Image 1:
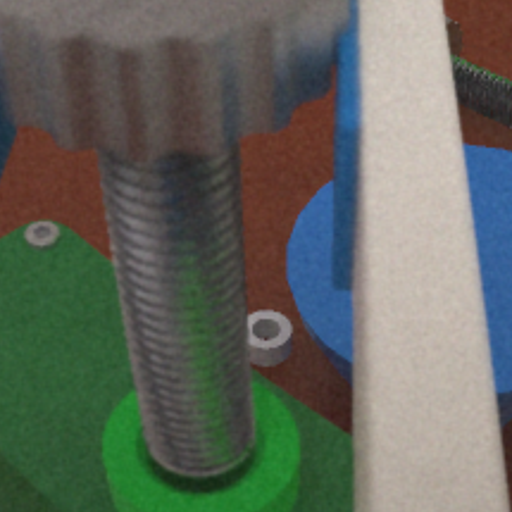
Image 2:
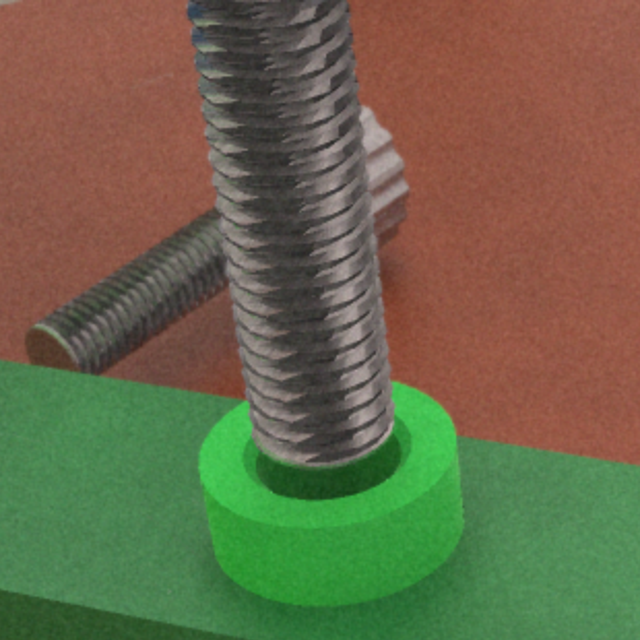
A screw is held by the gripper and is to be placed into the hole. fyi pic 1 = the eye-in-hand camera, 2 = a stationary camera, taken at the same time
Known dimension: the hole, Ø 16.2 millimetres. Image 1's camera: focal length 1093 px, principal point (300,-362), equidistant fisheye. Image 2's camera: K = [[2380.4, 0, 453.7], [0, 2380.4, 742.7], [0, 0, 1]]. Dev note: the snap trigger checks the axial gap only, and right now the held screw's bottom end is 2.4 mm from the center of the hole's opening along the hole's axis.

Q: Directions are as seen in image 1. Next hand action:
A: It's lined up and straight, so guide it straight in.

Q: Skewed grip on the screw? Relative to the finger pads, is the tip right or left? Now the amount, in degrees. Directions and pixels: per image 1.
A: 0°

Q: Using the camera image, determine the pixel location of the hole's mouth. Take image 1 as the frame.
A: (200,443)

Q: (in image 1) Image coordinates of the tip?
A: (199,435)

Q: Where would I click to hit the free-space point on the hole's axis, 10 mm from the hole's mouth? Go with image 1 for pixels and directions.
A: (196,409)

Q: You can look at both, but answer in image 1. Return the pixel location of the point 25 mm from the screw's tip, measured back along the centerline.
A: (188,339)

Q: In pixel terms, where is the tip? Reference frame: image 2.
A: (324,430)

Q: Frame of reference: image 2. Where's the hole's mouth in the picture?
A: (327,449)

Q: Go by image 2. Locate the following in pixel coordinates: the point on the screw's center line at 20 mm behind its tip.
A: (303,272)

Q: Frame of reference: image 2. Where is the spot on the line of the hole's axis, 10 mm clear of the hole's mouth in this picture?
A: (316,372)

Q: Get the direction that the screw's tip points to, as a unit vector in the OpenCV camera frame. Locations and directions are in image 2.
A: [0.07, 0.73, 0.67]

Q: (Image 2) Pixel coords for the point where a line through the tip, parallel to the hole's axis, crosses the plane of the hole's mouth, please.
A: (327,449)

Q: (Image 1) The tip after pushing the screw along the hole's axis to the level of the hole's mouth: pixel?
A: (200,443)
